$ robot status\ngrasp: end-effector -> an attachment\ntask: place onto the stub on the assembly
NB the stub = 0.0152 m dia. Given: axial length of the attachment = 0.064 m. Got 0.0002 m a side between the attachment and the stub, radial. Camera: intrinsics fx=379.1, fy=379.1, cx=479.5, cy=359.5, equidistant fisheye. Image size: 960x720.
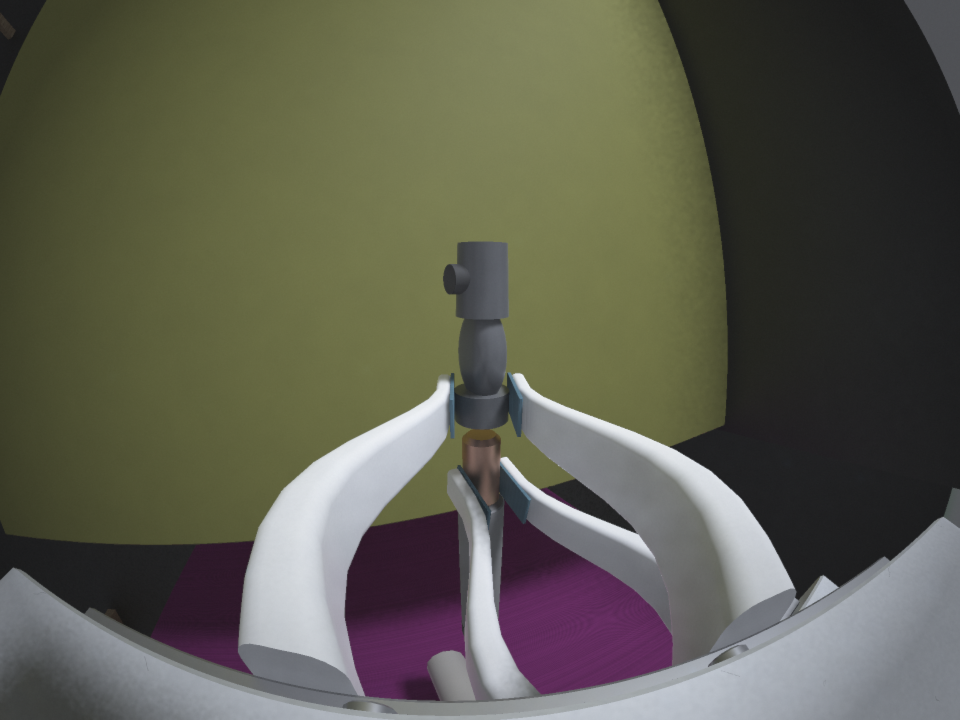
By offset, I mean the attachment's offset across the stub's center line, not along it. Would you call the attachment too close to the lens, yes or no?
Yes
